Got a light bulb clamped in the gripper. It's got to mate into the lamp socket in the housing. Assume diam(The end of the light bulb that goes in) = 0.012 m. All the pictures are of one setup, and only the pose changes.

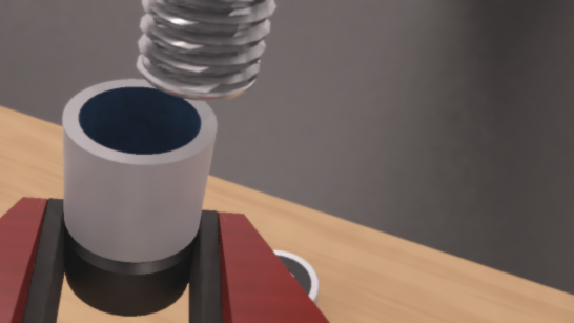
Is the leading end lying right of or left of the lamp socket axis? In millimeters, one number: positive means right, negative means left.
5.1
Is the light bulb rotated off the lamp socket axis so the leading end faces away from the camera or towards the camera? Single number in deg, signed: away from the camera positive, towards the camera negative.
-2
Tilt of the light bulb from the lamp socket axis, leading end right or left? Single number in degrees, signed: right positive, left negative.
-1
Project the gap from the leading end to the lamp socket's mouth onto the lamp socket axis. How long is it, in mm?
5.3 mm

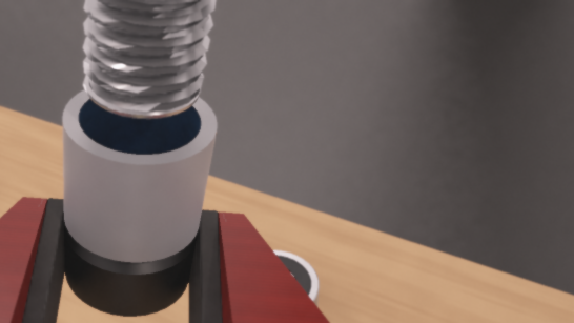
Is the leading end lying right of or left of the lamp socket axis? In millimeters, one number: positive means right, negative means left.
0.0
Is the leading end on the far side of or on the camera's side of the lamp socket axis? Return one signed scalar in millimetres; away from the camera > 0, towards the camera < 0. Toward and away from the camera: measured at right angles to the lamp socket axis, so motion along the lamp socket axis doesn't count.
0.0
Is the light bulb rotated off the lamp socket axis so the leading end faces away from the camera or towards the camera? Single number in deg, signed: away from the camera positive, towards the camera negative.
0
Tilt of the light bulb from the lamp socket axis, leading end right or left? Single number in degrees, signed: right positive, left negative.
0
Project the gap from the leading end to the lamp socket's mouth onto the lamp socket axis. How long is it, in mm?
3.3 mm

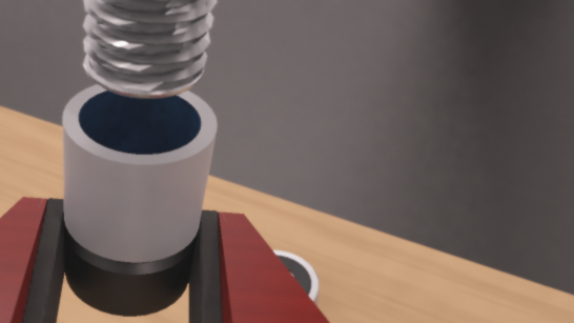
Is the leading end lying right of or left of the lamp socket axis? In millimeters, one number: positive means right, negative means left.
0.0
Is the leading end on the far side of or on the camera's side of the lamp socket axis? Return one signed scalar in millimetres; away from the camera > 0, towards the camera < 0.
0.0
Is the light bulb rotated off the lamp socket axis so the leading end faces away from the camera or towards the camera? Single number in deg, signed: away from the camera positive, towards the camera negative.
0
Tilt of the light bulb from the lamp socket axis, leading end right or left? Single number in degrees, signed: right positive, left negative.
0
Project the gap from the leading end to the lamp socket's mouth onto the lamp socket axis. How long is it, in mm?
5.4 mm

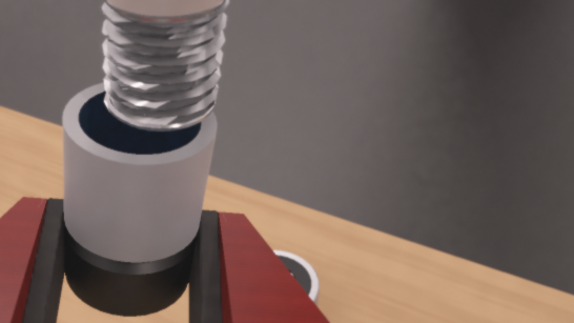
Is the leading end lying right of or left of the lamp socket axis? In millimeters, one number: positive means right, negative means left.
2.0
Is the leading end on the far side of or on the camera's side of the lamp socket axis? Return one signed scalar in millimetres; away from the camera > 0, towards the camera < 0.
2.7
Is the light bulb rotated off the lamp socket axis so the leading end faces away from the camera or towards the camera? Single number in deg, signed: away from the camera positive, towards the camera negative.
1
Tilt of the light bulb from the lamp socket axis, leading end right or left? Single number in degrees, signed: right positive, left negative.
3
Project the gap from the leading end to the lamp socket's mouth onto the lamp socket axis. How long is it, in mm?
0.5 mm

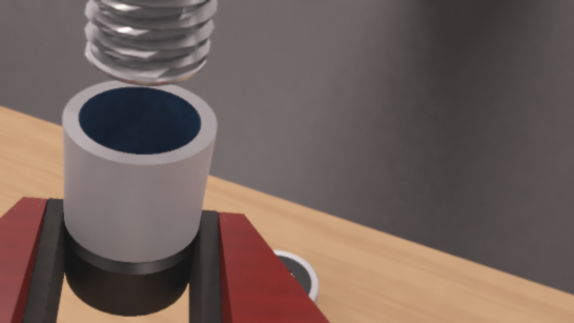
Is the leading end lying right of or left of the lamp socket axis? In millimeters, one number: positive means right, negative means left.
0.1
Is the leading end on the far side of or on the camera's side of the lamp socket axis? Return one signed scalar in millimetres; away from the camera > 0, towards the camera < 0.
-0.1
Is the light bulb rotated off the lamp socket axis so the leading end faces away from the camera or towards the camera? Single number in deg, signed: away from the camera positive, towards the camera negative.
0
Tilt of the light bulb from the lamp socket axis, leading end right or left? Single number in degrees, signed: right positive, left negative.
0
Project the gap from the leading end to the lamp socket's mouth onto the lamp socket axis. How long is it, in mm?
6.8 mm

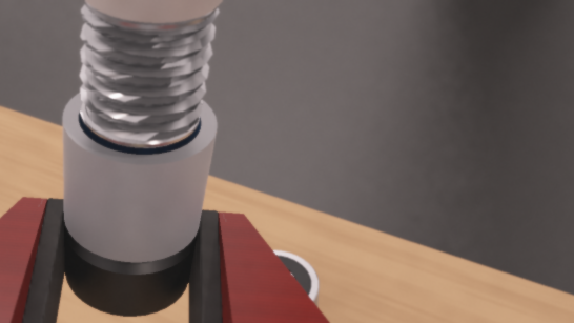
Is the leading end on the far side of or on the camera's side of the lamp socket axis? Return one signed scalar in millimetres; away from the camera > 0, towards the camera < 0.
-3.0
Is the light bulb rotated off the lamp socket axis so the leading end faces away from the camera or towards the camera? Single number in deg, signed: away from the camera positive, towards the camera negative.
0
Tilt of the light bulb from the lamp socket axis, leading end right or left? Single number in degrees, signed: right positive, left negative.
0
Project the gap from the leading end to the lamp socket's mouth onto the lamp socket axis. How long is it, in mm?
2.2 mm

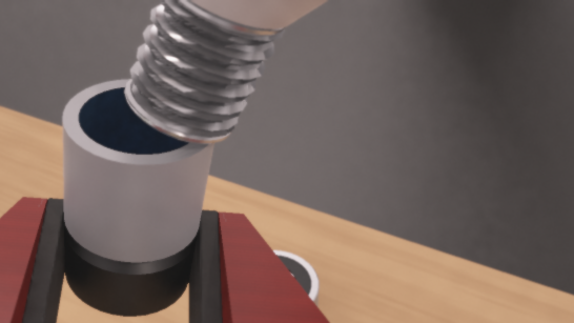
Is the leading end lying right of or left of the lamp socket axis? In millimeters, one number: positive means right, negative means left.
3.8
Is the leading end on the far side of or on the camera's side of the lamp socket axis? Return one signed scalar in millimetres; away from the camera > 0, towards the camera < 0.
-0.6
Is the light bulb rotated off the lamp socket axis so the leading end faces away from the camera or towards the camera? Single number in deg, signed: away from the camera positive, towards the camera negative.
-3
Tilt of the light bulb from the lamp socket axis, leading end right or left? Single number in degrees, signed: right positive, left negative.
-15
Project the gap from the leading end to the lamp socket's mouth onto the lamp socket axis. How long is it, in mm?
1.6 mm

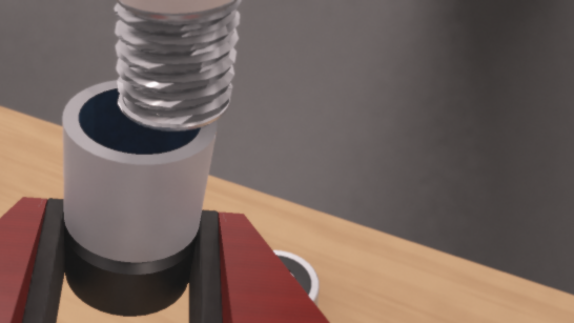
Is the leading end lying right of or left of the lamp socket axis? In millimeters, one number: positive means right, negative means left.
3.4
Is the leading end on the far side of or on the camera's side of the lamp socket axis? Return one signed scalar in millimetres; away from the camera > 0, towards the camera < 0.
2.6
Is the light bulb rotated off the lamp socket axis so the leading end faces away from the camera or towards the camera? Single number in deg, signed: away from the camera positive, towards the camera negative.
0
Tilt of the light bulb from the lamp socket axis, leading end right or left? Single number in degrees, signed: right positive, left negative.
5
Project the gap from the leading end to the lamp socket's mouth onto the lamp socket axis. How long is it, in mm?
0.6 mm
